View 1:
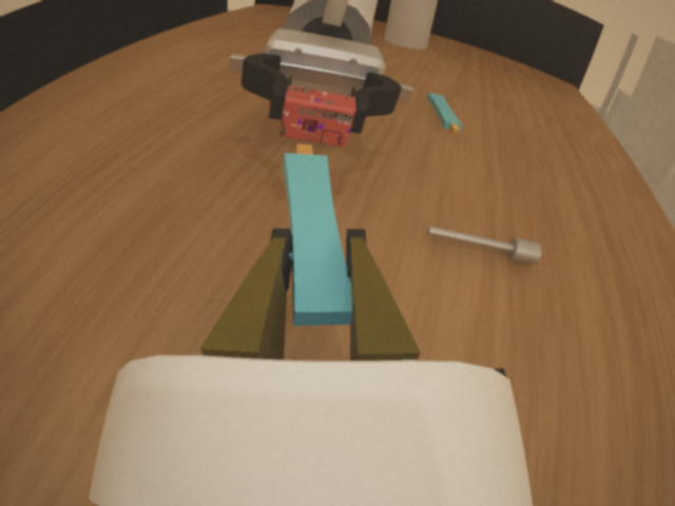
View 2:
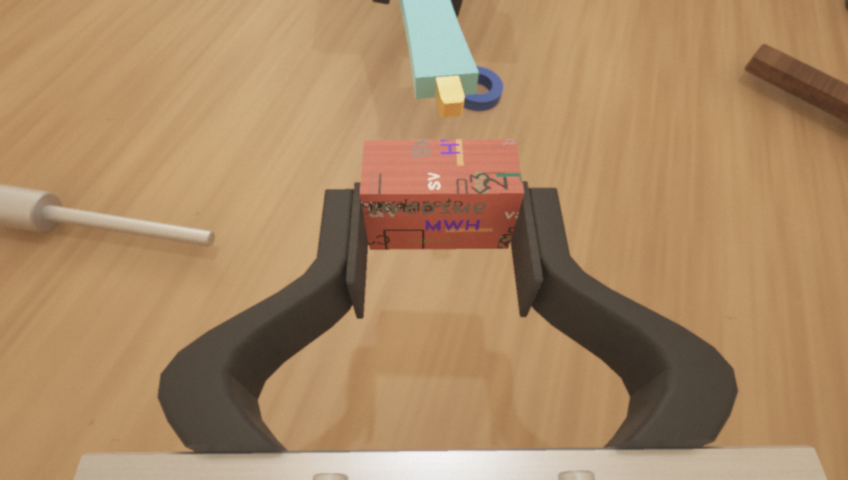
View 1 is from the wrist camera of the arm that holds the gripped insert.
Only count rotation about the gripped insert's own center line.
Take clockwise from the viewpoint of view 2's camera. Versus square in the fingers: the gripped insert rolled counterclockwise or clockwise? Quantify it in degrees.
10° counterclockwise
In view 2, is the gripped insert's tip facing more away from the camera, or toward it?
Toward
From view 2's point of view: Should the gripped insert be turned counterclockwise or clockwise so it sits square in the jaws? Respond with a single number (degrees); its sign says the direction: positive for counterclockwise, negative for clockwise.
-10
